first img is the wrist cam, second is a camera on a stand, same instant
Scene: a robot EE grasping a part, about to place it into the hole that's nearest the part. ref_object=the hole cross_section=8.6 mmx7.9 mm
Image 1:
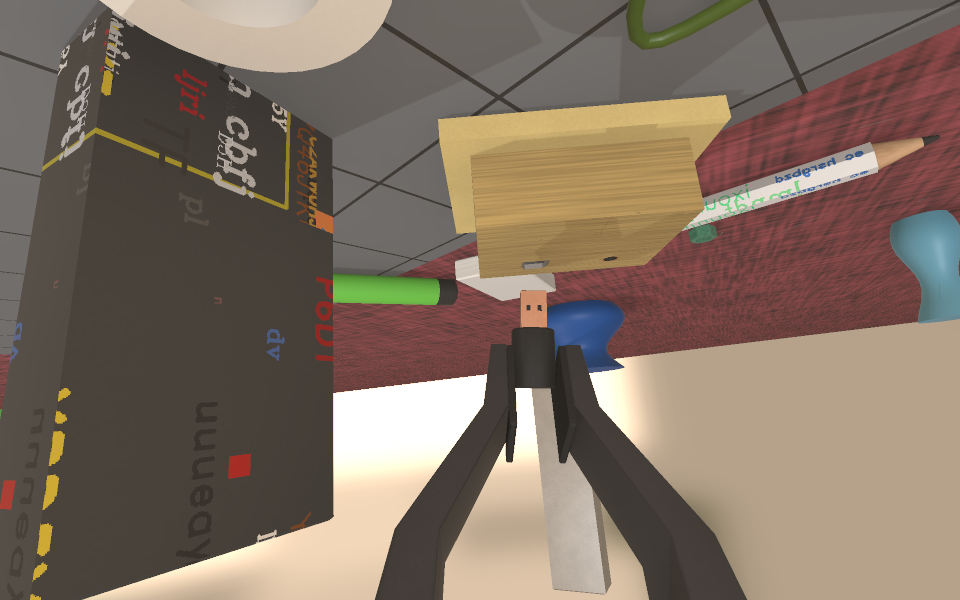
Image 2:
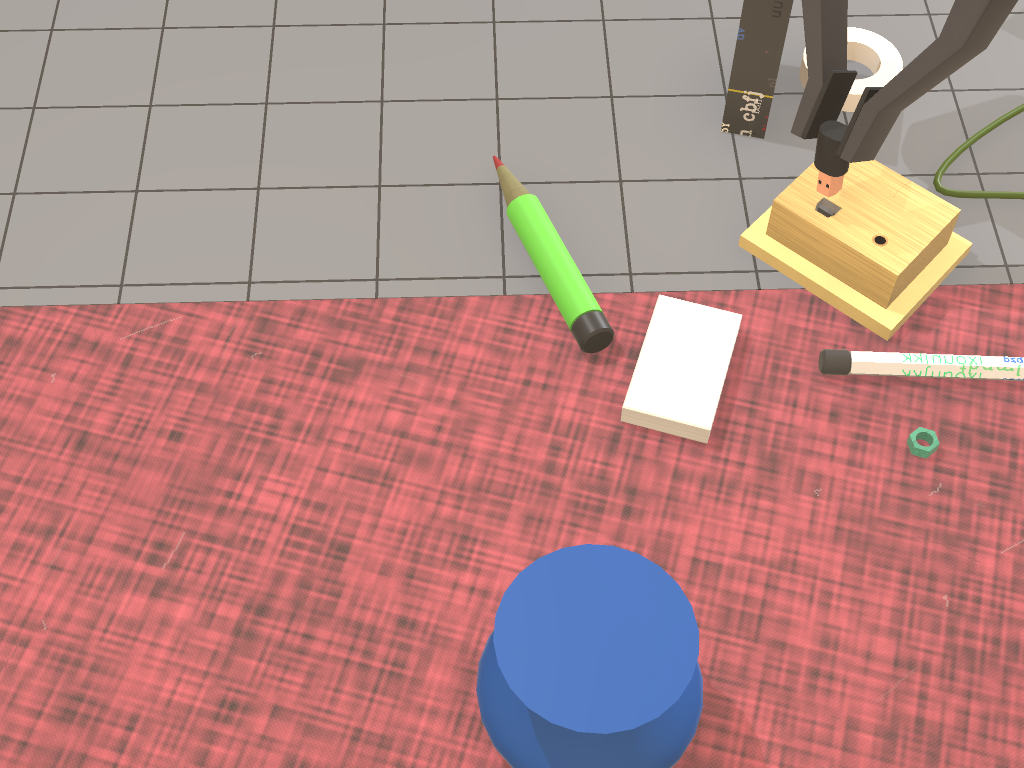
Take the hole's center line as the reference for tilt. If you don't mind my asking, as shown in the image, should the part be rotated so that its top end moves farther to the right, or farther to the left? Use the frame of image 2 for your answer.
Its top end should move 5.1° farther to the right.
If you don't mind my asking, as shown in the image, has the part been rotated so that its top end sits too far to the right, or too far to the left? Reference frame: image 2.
Its top end sits 5.1° too far to the left.
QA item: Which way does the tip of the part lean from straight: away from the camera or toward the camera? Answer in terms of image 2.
The tip leans 2.2° toward the camera.
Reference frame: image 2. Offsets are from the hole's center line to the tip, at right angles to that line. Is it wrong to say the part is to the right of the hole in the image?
Yes
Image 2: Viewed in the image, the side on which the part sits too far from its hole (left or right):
Left
